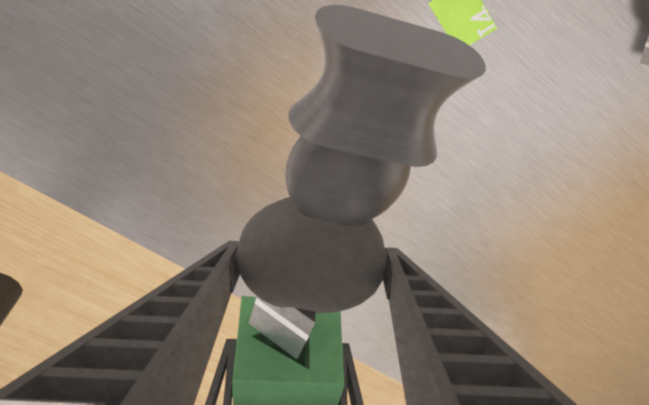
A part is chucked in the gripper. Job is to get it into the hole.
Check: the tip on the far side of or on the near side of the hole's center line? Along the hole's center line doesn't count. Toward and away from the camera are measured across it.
far side
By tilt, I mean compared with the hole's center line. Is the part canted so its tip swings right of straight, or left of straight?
Left
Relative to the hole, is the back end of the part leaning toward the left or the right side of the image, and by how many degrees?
Toward the right side, 9 degrees
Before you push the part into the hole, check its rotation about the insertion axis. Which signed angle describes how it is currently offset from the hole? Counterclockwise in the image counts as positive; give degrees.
-3°
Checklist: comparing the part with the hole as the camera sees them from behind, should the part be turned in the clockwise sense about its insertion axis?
No
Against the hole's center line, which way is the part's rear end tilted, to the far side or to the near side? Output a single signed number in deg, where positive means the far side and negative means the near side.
1
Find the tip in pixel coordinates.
(282, 330)
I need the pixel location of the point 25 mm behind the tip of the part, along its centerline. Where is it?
(303, 278)
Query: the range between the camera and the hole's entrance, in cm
15.0 cm
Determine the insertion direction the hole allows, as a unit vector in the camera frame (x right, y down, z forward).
[-0.11, 0.69, 0.72]
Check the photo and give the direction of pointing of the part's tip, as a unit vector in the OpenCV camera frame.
[-0.27, 0.67, 0.69]
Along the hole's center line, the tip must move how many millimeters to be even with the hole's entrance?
2 mm
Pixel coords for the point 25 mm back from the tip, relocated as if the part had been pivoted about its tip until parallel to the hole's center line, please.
(287, 277)
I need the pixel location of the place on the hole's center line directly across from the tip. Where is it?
(290, 333)
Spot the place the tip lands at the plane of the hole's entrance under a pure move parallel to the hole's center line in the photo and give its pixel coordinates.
(281, 334)
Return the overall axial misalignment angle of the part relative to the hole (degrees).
9°
